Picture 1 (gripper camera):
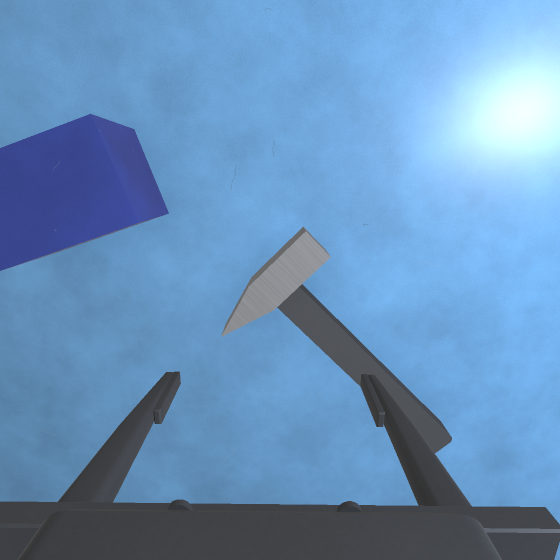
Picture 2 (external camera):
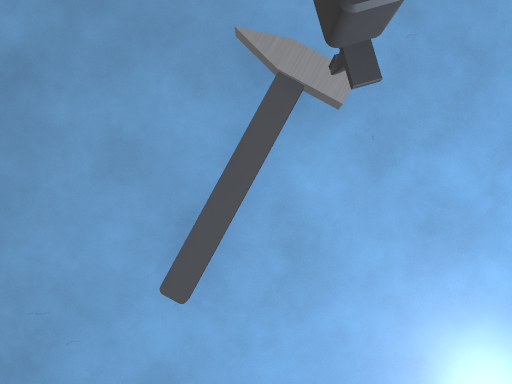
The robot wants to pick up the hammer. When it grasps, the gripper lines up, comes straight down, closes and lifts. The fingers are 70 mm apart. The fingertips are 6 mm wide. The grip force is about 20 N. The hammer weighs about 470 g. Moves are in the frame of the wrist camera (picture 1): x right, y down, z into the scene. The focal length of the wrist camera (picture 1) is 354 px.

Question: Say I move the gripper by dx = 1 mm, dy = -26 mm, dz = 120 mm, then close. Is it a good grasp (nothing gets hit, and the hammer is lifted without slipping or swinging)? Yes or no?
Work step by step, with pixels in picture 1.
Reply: Open fingertips: [227, 296] and [323, 298]
Their height above the table: 28 mm
Way in: clear.
Between the pads: nothing. They close 2 mm short of it.
Answer: No
